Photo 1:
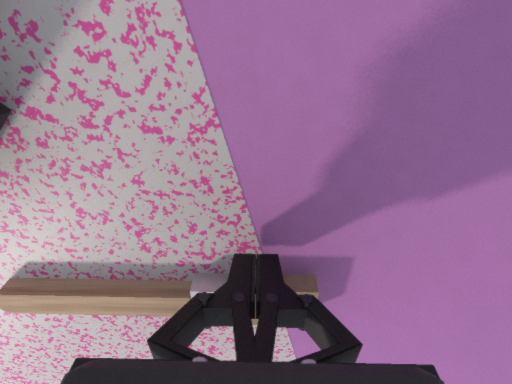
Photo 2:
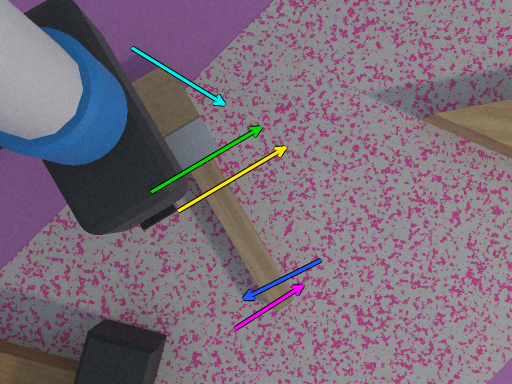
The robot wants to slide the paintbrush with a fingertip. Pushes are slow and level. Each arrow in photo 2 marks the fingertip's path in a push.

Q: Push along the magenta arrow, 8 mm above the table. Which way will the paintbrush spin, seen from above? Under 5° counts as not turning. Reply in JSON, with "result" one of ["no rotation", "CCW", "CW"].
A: {"result": "CCW"}
